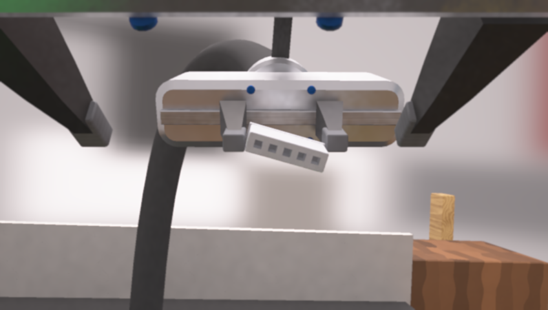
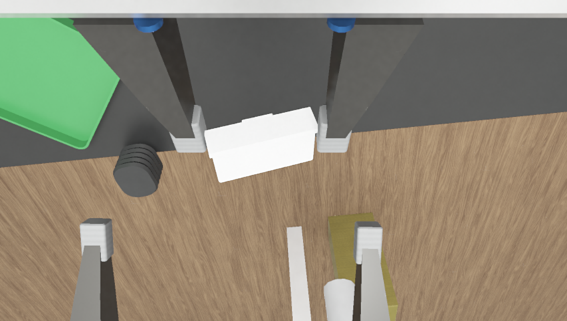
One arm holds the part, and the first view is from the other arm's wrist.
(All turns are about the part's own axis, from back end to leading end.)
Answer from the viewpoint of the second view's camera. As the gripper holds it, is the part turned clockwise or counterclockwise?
counterclockwise

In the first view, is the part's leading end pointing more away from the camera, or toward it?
toward

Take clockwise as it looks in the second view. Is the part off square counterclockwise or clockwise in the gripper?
counterclockwise

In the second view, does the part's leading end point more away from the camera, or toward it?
away

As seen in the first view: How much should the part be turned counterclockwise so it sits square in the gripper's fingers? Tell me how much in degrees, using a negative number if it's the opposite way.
16.2
